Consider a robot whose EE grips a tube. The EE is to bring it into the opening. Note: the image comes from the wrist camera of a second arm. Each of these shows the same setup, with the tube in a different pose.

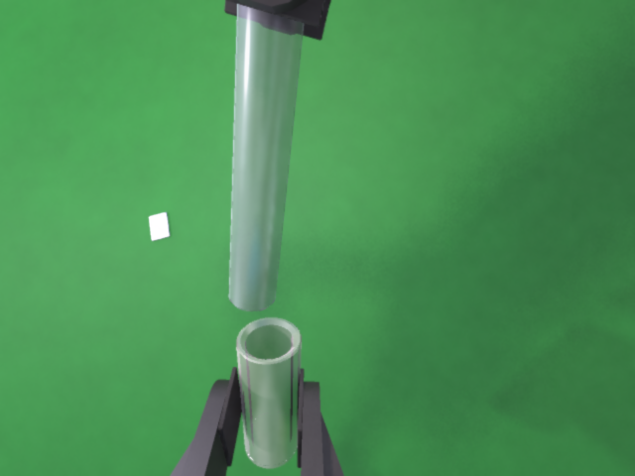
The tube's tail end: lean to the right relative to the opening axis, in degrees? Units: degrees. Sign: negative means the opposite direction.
6
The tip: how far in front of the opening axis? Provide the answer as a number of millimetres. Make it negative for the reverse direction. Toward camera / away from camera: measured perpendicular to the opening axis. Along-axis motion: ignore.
-1.1
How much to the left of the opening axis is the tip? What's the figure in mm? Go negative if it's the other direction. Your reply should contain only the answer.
4.6
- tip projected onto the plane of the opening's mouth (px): (254, 336)

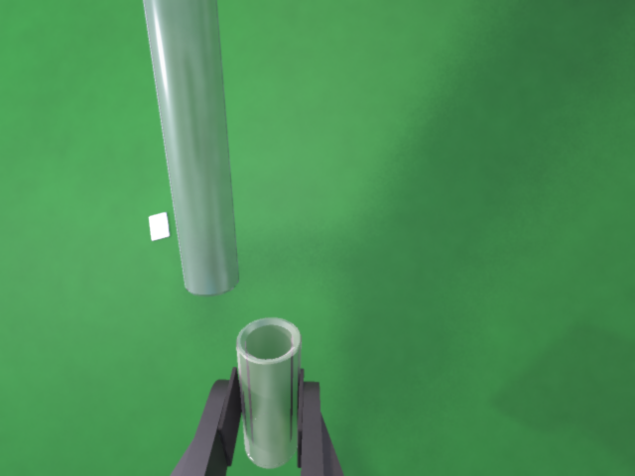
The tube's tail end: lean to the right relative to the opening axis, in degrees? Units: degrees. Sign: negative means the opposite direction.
0
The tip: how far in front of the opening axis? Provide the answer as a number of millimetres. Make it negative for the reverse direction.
3.5
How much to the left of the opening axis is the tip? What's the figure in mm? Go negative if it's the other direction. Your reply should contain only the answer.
14.5
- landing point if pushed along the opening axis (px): (220, 353)

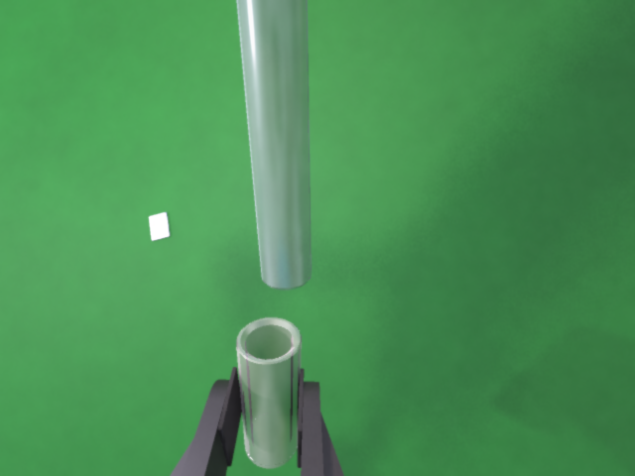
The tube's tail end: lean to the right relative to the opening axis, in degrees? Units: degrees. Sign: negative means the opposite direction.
-3
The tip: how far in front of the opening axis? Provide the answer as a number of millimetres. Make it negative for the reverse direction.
3.7
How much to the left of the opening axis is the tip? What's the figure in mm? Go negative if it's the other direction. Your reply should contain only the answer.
-5.2
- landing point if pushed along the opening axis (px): (286, 345)

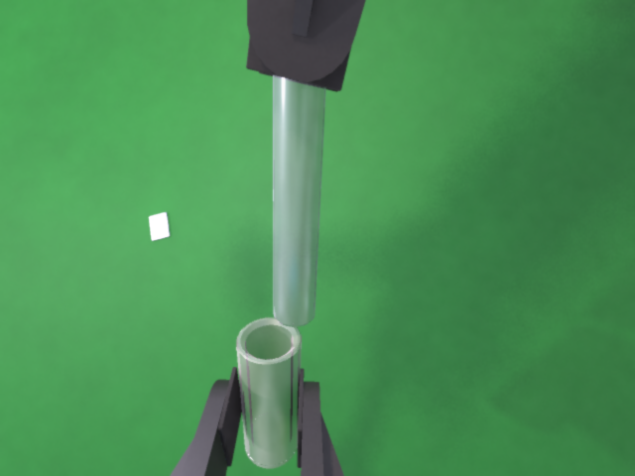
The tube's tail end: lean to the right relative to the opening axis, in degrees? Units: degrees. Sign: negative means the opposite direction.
1
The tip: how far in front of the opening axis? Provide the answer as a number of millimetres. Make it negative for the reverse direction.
-5.6
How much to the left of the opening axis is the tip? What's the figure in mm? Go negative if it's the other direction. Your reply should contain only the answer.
-7.9
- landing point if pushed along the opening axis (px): (294, 324)
